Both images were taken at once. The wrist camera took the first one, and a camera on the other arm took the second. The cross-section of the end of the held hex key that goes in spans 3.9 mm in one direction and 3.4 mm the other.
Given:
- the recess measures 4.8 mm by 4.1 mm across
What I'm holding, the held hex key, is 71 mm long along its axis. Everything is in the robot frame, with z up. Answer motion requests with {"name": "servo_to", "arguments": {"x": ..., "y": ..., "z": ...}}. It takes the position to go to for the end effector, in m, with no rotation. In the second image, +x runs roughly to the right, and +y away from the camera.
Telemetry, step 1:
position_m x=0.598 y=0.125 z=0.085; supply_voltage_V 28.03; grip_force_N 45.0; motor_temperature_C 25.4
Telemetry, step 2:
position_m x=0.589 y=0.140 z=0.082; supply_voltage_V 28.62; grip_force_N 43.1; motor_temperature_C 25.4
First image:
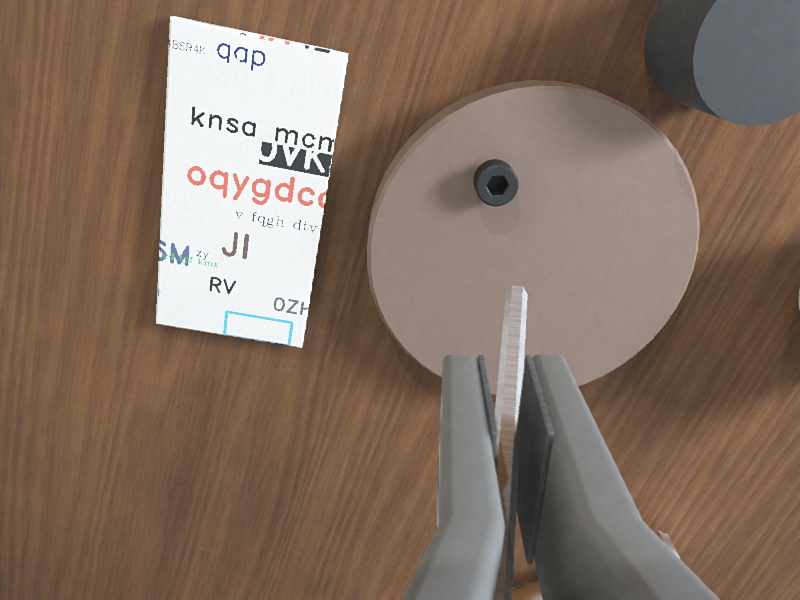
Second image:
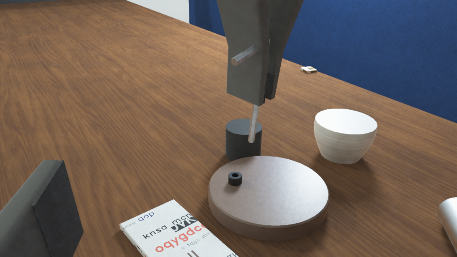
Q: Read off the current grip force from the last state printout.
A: 43.1 N

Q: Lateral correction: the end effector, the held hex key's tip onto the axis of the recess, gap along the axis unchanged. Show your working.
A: Now at x=0.589 y=0.140 z=0.082
Move by x=-0.009 y=0.008 z=0.000
x: 0.589 - 0.009 = 0.580
y: 0.140 + 0.008 = 0.148
z: 0.082 + 0.000 = 0.082
Final answer: {"name": "servo_to", "arguments": {"x": 0.580, "y": 0.148, "z": 0.082}}

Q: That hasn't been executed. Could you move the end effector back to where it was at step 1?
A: {"name": "servo_to", "arguments": {"x": 0.598, "y": 0.125, "z": 0.085}}
